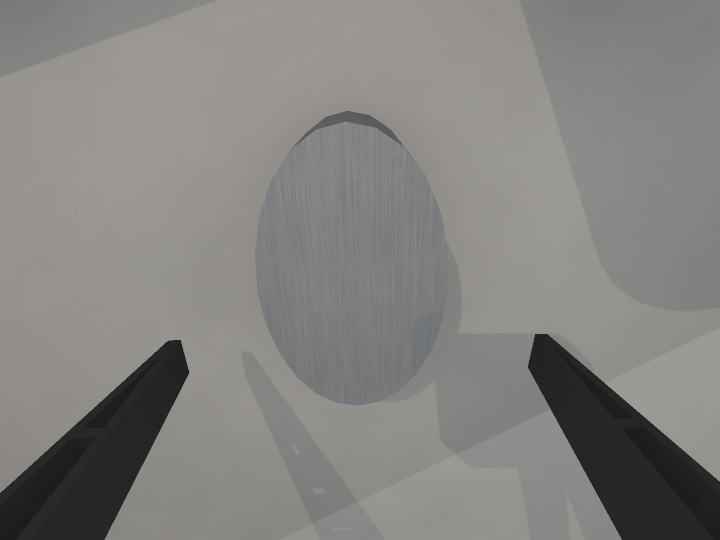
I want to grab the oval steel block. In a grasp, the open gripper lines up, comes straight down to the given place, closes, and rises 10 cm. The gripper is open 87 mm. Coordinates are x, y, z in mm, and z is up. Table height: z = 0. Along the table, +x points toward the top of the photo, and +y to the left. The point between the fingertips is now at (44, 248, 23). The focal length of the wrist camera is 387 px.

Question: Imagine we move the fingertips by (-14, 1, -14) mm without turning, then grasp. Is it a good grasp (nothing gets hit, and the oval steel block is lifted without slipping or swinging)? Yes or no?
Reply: No

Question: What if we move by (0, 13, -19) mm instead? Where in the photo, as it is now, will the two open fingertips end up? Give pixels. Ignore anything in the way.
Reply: (168, 315) and (462, 310)

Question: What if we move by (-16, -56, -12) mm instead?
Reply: (400, 373) and (690, 368)

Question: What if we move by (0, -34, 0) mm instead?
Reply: (322, 355) and (666, 349)
